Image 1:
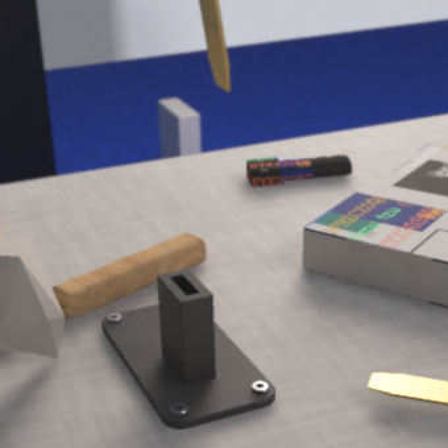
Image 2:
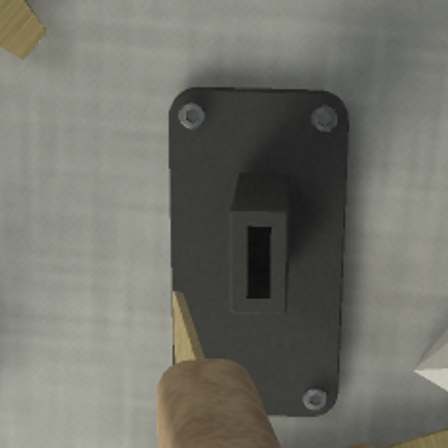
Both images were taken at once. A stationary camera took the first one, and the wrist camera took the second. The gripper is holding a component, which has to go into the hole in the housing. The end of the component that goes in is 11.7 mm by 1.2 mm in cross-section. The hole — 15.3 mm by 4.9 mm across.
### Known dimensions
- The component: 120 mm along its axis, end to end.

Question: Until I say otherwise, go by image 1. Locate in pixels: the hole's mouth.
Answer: (184, 284)
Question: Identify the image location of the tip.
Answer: (223, 87)
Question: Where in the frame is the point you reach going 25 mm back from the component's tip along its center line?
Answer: (208, 2)
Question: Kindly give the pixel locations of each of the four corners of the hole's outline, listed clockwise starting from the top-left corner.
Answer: (169, 277), (182, 274), (200, 292), (186, 295)
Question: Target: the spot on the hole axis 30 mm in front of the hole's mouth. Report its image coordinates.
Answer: (180, 200)
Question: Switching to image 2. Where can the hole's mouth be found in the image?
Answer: (258, 263)
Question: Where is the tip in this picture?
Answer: (175, 316)
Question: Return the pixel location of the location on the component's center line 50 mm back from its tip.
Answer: (208, 429)
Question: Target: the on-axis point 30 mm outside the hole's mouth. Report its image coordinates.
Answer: (252, 309)
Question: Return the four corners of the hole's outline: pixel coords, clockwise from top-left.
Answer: (247, 226), (271, 226), (270, 298), (246, 298)
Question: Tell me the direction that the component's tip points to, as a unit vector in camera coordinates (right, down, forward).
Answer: [-0.17, -0.37, 0.91]
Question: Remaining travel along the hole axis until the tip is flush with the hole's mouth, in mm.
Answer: 67.0 mm
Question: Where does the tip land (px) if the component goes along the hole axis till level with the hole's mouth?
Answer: (206, 208)
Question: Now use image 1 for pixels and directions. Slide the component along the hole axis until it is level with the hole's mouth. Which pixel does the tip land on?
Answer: (227, 292)
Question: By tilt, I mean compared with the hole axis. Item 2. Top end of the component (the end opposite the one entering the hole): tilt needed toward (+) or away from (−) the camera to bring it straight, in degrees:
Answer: -7°
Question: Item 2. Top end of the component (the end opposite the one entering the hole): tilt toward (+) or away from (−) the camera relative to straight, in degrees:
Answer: 7°
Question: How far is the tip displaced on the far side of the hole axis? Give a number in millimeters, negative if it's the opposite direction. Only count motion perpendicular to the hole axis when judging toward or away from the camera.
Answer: -6.3
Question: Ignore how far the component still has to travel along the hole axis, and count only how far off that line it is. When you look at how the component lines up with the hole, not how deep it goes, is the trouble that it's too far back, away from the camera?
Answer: No
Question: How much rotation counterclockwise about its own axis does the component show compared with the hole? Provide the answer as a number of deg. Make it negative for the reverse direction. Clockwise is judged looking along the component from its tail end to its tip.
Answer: 0
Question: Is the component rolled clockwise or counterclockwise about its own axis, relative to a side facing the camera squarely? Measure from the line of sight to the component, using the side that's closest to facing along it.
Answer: Counterclockwise
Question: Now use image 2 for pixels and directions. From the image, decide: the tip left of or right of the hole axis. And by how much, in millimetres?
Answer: Left, 12.6 mm
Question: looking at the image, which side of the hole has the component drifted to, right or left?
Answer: left
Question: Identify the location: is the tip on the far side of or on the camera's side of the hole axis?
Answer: Camera's side
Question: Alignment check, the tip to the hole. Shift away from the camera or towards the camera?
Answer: Away
